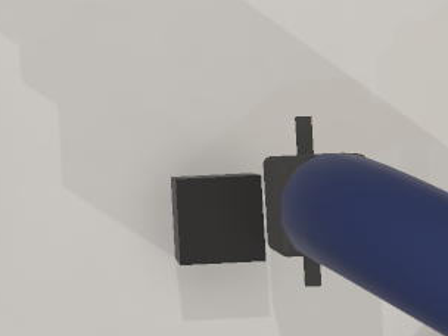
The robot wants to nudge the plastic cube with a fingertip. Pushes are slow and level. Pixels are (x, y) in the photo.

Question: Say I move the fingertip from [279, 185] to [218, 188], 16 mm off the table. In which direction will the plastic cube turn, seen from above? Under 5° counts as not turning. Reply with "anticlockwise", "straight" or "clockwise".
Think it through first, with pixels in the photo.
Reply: In the photo, it goes mostly left.
The center of mass is at [216, 217].
The push's line passes above the center of mass.
Pushing left, above the center of mass, turns it counterclockwise.
Answer: anticlockwise
